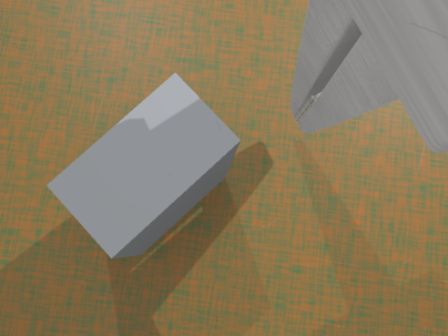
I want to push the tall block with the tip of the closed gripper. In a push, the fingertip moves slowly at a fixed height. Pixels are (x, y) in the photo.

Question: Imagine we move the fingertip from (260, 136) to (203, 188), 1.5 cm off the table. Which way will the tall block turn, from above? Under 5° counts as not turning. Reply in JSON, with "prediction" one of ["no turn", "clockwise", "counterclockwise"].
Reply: {"prediction": "clockwise"}
